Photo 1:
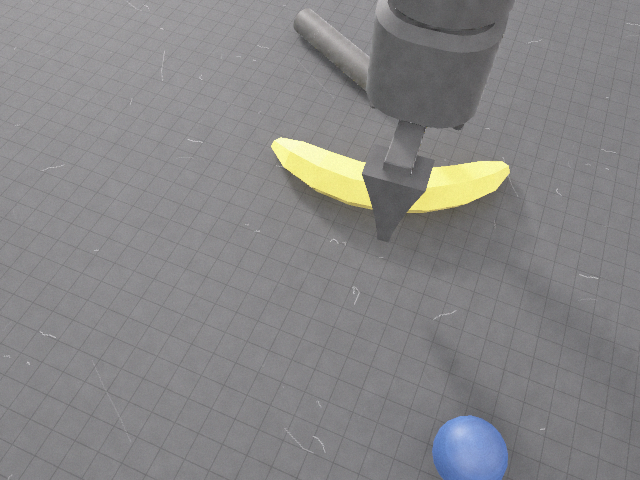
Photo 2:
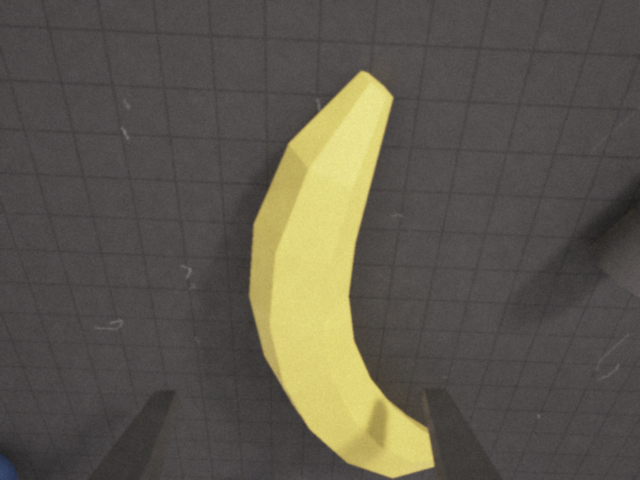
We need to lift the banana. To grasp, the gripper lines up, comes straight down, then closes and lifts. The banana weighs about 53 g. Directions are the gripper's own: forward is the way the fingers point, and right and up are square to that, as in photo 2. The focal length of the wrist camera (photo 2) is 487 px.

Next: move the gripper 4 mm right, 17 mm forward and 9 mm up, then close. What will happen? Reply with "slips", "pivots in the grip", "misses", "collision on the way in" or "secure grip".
secure grip

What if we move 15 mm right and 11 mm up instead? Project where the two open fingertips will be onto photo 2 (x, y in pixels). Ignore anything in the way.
[227, 369] and [483, 367]

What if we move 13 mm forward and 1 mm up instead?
[188, 359] and [416, 357]

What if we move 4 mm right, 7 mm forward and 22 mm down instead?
[209, 426] and [427, 425]

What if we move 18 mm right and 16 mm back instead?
[230, 446] and [504, 445]

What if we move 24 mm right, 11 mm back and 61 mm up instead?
[229, 231] and [583, 225]
